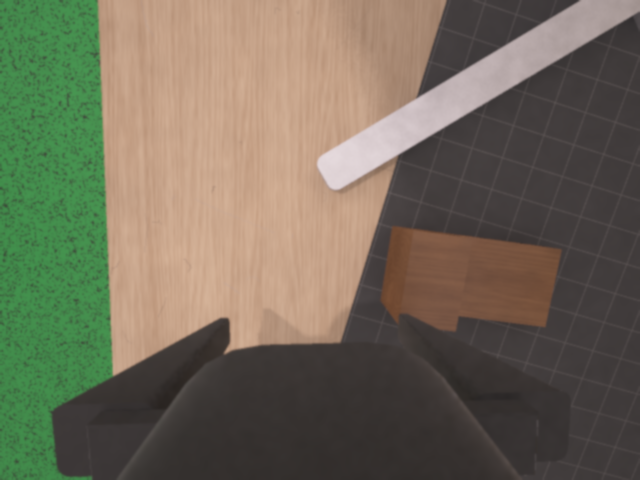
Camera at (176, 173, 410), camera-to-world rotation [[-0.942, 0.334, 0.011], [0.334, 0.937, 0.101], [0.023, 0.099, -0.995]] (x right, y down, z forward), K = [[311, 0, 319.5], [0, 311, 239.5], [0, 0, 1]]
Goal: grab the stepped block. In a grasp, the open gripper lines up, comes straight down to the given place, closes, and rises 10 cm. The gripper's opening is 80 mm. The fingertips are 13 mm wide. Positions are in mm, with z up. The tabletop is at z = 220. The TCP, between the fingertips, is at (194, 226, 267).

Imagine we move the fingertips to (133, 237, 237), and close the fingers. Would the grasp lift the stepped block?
Yes

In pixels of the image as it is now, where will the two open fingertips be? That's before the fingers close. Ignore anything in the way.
(351, 291) and (489, 288)

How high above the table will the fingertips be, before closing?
17 mm

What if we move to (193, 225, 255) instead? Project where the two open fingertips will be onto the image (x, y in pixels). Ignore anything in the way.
(238, 318) and (393, 315)

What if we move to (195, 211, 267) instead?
(215, 302) and (385, 298)
